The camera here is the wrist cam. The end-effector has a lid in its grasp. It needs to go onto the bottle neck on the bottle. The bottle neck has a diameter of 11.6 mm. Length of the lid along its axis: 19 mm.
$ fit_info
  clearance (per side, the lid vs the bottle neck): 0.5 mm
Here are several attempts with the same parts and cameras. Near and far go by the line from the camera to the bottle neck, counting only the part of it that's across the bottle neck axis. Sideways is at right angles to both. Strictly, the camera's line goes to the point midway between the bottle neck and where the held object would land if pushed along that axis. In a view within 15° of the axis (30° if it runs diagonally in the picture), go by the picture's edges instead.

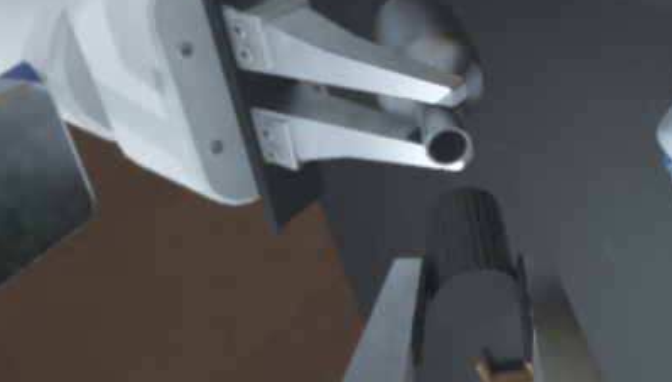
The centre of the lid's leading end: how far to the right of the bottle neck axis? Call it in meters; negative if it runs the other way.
-0.0008
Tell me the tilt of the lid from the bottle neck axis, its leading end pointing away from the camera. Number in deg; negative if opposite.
-5.7

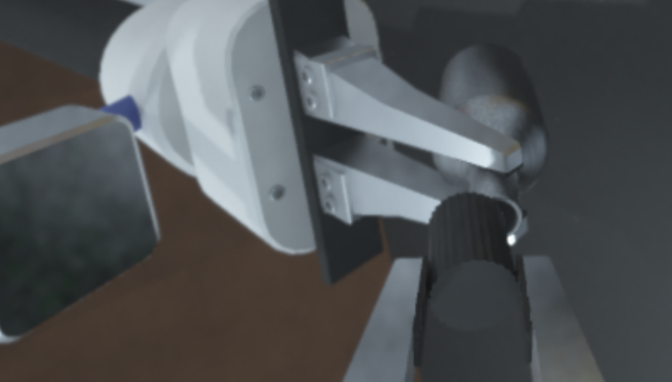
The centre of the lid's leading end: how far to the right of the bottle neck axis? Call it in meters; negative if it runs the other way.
-0.0065
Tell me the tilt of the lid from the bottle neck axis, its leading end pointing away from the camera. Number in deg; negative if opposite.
-3.0

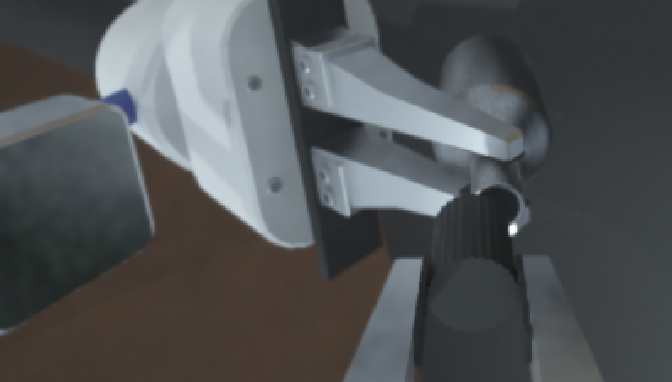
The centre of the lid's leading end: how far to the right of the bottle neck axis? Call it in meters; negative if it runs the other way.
-0.0059
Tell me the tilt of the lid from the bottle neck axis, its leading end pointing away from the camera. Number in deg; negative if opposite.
0.0

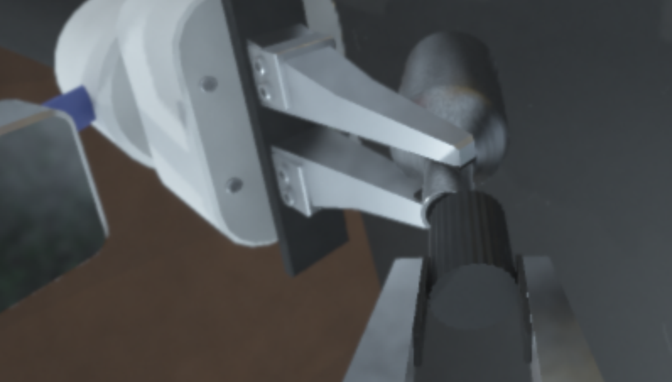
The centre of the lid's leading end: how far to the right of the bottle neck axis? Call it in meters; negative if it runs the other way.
+0.0043
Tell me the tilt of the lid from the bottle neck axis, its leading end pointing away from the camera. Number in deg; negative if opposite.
-4.0

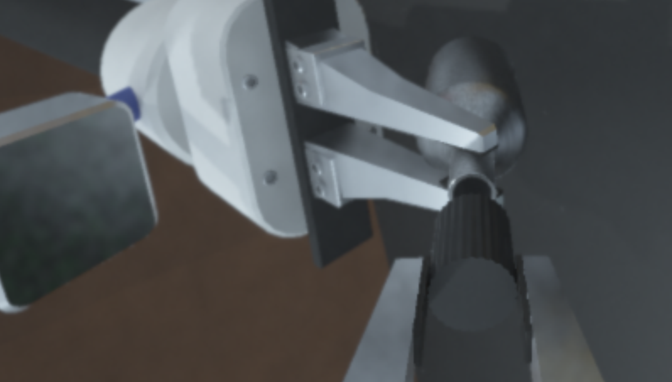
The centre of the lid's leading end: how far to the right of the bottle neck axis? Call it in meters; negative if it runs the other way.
0.0000
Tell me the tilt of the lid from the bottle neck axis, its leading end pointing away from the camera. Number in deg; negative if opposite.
0.0

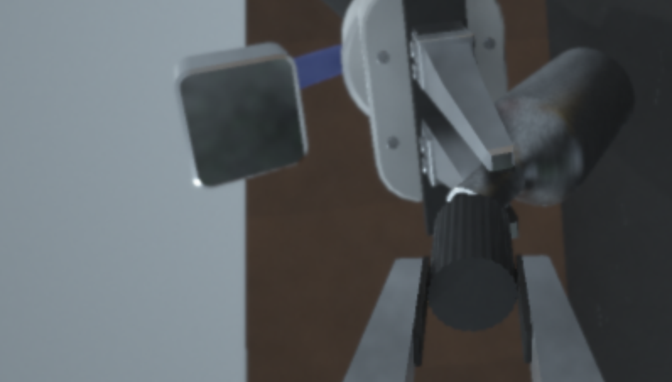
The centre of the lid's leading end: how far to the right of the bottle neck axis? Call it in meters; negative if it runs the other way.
+0.0031
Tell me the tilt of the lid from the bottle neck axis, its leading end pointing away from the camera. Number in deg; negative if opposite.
+21.9

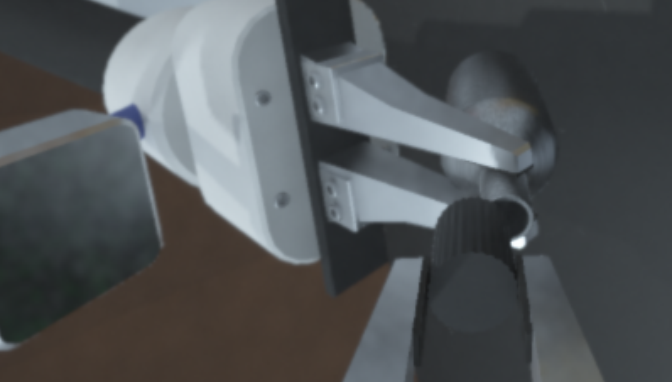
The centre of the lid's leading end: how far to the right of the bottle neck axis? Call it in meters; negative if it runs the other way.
-0.0077
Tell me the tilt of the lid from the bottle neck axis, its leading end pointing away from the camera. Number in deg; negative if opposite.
+3.1
